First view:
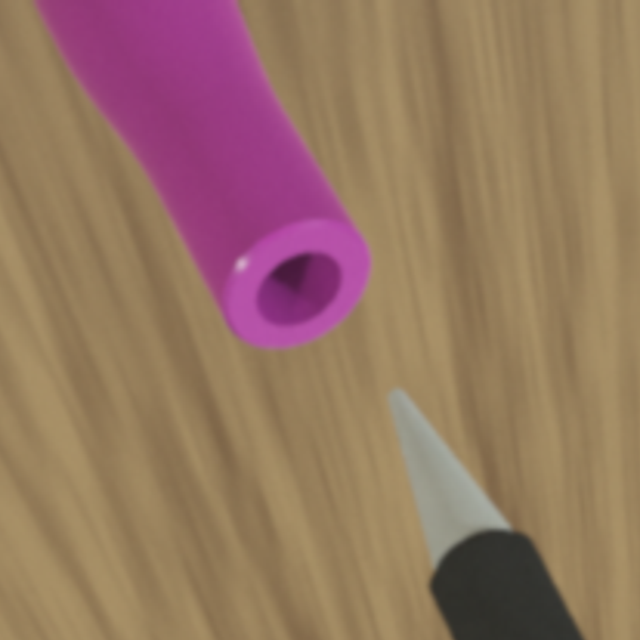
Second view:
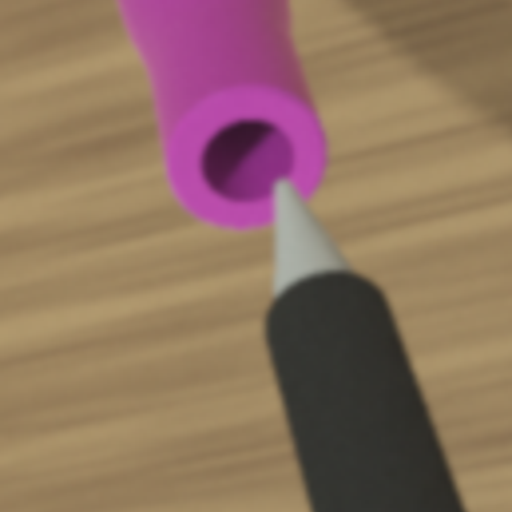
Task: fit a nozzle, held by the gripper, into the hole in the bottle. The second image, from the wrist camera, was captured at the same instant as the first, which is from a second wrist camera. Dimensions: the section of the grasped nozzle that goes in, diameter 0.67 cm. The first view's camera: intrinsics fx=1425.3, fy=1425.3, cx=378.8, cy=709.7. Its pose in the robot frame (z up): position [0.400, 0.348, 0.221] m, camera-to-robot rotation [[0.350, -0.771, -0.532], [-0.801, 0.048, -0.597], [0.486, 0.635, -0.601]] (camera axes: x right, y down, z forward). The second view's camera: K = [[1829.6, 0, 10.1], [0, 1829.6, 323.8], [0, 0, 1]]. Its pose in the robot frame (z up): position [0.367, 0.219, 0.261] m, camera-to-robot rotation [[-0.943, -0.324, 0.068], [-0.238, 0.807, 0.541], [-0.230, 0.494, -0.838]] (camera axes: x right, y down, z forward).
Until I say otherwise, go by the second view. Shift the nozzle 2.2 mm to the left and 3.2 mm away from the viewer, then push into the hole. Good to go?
No. Swing the nozzle's rear end 3 degrees toward the viewer, pivoting on its tip. Then make that move, and slide it straight in.
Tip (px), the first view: x=395, y=394
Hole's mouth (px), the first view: x=299, y=290
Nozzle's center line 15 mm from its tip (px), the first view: x=469, y=542
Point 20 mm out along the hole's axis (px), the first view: x=402, y=470
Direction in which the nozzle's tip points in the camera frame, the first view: [-0.36, -0.83, 0.43]
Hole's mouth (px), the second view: x=247, y=161
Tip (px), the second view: x=284, y=187
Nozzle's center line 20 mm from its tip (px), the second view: x=334, y=345
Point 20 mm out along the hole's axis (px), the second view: x=281, y=290
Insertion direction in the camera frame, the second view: [-0.01, -0.54, 0.84]
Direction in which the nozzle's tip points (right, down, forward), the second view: [-0.04, -0.57, 0.82]
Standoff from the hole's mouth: 11.5 mm
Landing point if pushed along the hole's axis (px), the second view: x=264, y=118
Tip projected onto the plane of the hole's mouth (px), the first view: x=337, y=296
